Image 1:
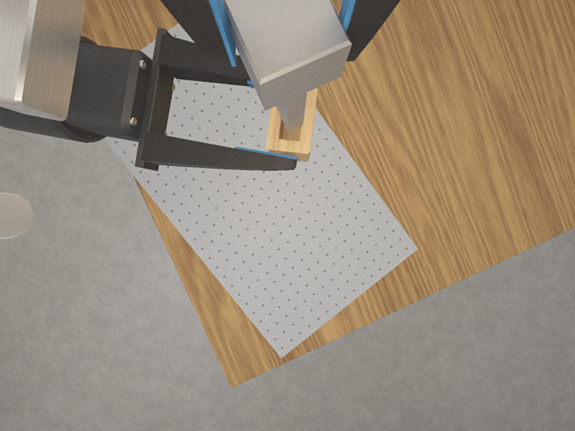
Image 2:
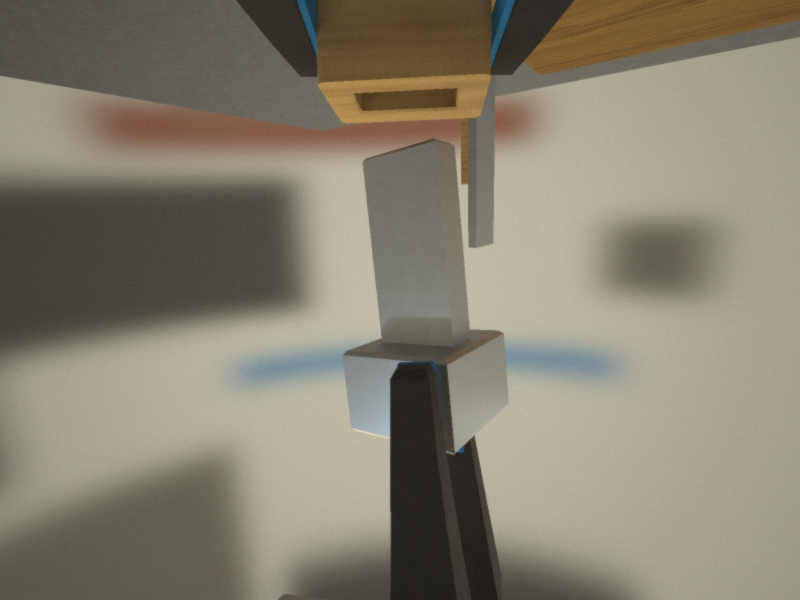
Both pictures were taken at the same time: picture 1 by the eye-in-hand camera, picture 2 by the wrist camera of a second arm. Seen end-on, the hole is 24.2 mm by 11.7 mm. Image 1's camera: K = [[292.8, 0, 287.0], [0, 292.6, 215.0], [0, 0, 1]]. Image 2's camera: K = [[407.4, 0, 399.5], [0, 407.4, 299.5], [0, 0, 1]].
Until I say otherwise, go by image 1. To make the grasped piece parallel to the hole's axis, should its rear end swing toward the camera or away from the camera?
Toward
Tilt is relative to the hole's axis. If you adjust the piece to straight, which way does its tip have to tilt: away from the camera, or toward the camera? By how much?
Away from the camera, 4 degrees
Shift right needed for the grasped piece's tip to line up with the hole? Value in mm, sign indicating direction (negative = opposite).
2
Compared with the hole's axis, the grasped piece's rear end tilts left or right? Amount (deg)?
Right, 4 degrees
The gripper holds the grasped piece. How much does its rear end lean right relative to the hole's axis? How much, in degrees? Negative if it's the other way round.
4
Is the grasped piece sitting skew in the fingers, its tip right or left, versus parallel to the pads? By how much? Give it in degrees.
0 degrees
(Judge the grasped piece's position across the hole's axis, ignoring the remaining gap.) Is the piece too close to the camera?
No.
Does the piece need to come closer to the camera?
Yes.
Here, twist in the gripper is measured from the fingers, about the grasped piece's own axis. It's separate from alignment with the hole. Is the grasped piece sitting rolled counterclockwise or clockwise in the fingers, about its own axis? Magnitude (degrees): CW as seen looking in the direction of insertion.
Counterclockwise, 23 degrees
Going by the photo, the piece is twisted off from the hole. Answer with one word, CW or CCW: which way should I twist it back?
CW
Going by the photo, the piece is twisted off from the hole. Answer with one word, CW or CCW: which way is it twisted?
CCW
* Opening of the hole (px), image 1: (291, 118)
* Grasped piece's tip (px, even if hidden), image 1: (286, 110)
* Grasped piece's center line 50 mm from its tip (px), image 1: (285, 53)
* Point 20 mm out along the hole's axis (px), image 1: (289, 106)
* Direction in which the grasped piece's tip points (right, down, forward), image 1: [0.01, 0.05, 1.00]
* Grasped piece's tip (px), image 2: (406, 151)
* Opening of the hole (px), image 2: (406, 102)
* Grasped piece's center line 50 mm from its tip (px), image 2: (426, 353)
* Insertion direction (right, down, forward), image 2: [-0.01, -1.00, -0.08]
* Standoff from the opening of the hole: 12 mm
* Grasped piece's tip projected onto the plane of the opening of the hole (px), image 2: (406, 98)
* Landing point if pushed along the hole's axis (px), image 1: (288, 117)
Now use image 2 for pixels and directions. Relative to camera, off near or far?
Near
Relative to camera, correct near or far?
Far
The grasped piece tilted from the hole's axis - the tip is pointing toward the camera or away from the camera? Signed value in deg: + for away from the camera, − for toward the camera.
-2
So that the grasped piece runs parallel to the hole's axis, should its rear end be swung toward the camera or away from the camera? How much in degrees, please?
Toward, 2 degrees
